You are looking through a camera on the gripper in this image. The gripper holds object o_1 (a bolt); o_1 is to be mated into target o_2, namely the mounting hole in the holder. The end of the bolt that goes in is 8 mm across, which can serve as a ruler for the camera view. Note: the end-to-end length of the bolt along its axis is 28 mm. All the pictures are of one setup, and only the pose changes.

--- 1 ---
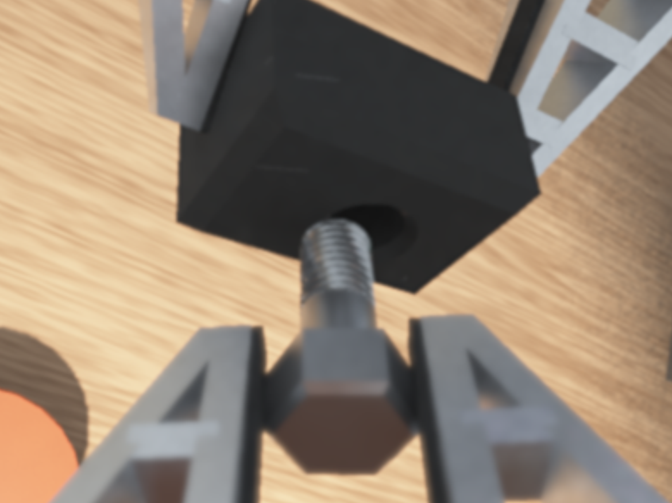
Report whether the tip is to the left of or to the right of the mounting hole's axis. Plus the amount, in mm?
left, 3.6 mm
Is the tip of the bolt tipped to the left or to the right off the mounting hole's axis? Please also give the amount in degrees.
right, 1°
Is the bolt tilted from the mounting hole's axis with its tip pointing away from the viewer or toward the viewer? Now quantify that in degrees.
away, 18°
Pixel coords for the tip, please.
(335, 246)
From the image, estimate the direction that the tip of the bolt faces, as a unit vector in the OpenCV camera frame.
[0.00, -0.67, 0.74]

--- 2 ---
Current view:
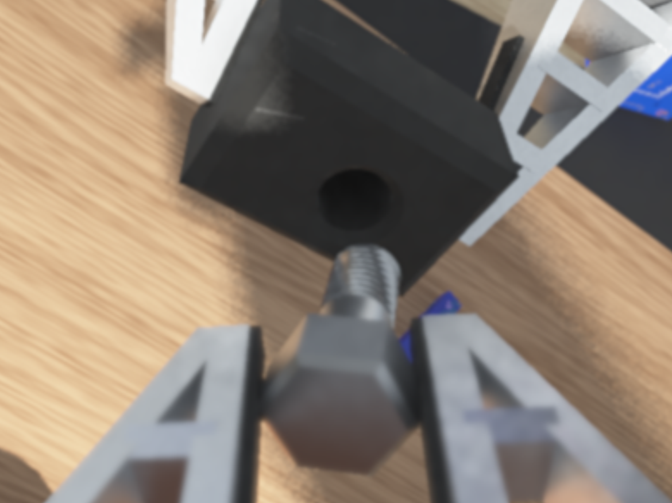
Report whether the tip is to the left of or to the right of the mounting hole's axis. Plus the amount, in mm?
right, 0.7 mm
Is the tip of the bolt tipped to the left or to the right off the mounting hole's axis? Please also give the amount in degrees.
right, 8°
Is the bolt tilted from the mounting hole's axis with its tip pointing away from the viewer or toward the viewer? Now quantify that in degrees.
away, 13°
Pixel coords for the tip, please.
(366, 273)
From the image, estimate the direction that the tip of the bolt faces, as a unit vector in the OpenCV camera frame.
[0.16, -0.51, 0.85]

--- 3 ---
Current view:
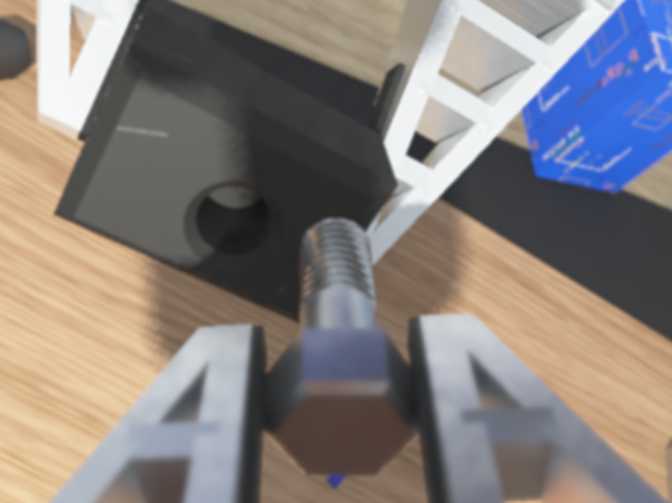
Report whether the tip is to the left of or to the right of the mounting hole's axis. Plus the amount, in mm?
right, 11.6 mm
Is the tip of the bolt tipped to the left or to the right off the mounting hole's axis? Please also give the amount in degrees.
right, 3°
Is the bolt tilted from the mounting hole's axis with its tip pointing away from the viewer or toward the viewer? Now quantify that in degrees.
toward, 7°
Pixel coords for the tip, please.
(335, 246)
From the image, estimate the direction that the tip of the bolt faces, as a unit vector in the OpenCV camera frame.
[0.00, -0.67, 0.74]

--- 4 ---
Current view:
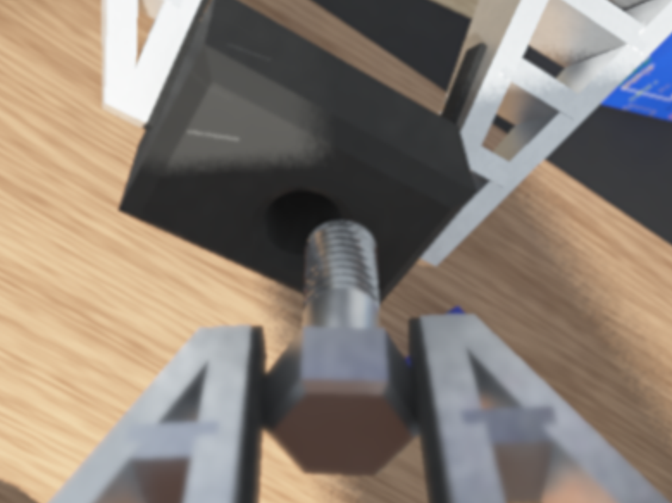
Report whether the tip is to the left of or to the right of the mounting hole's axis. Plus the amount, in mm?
right, 4.3 mm
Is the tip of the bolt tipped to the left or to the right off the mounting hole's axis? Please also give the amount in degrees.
right, 1°
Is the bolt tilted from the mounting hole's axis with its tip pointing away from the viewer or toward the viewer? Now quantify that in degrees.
away, 1°
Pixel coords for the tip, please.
(340, 247)
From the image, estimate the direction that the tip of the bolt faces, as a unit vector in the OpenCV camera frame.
[0.03, -0.66, 0.75]
